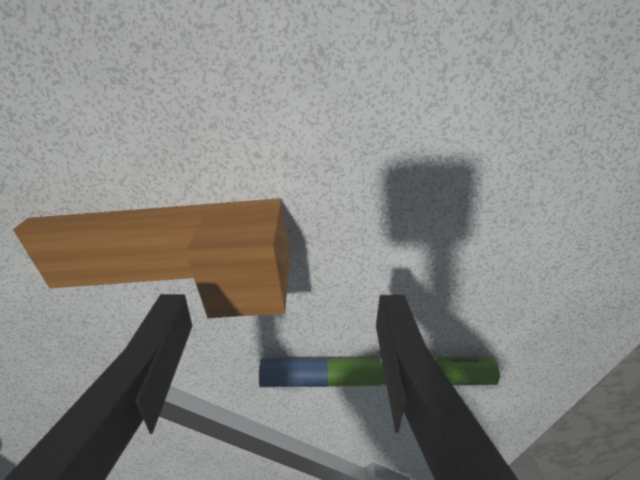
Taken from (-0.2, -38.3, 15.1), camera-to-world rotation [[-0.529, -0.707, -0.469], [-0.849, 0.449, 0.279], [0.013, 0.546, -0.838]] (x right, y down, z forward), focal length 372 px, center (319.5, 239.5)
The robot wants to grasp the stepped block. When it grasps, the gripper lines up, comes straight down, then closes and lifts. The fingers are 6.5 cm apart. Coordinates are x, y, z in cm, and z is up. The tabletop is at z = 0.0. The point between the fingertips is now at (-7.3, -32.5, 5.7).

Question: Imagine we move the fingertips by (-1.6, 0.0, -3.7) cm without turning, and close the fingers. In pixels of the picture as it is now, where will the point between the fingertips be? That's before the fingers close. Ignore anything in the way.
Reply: (310, 274)

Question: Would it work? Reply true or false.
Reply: false

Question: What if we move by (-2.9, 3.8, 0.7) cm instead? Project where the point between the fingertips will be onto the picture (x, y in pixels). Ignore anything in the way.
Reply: (246, 405)

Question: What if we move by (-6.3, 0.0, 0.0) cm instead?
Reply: (368, 401)

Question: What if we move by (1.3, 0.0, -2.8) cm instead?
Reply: (269, 239)

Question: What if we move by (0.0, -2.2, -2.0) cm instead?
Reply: (334, 250)

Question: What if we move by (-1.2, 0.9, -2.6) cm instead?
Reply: (286, 292)

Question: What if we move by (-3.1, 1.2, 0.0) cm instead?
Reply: (303, 370)
